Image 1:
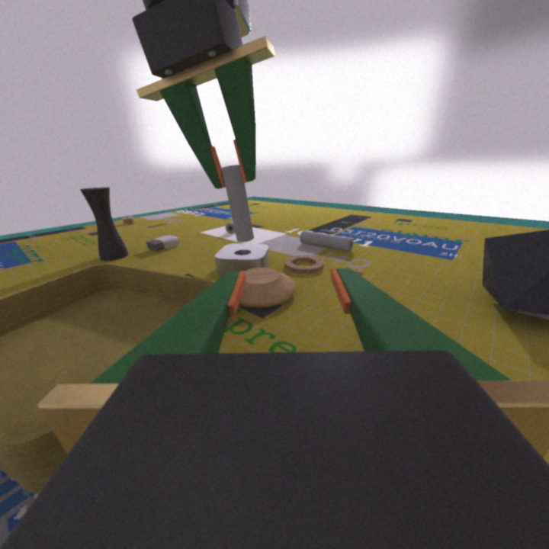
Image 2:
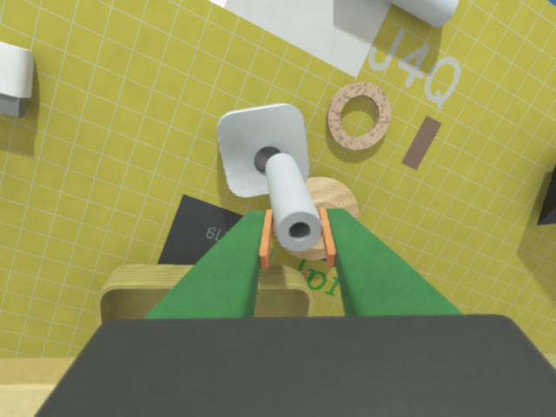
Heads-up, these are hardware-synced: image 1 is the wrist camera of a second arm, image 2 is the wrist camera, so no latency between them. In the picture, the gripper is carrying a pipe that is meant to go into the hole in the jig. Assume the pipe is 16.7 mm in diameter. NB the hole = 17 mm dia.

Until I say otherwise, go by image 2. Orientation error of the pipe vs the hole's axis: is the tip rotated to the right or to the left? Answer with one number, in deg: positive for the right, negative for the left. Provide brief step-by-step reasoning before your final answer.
Tip at (281, 168)
50 mm back along its center line: (293, 212)
If it were straight, that would be at (302, 196)
The difference has a component of 8.1 px to the left
At about 2.55 px/mm, that's 8.1 / 2.55 = 3.2 mm
Its tail end leans asin(3.2 / 50) = 4° that way, so its tip points to the right
Answer: +4

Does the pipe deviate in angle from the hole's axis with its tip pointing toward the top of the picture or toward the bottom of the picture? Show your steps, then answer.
Tip at (281, 168)
50 mm back along its center line: (293, 212)
If it were straight, that would be at (302, 196)
The difference has a component of 16.0 px toward the bottom of the picture
At about 2.47 px/mm, that's 16.0 / 2.47 = 6.5 mm
Its tail end leans asin(6.5 / 50) = 7° that way, so its tip points toward the top of the picture
Answer: up

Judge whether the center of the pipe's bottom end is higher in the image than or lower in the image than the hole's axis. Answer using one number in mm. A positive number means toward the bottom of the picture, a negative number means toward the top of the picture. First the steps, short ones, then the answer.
Tip at (281, 168), hole at (269, 161)
Gap along the axis ≈ 14.5 mm
Pushed straight in, it lands at (276, 163)
Its miss has a component of 2.3 px toward the bottom of the picture
Scale that way ≈ 1.76 px/mm
Offset = 2.3 / 1.76 = 1.3 mm
Answer: +1.3

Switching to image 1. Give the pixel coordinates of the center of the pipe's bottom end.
(245, 238)

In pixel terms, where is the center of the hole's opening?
(242, 252)

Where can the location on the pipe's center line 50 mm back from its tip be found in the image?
(235, 184)

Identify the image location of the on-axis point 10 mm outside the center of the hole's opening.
(242, 242)

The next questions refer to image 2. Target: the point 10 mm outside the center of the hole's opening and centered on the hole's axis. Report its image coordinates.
(271, 165)

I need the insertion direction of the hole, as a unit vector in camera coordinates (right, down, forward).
[-0.15, -0.32, 0.93]

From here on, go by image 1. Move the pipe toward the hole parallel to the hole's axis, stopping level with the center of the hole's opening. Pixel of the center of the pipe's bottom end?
(246, 253)
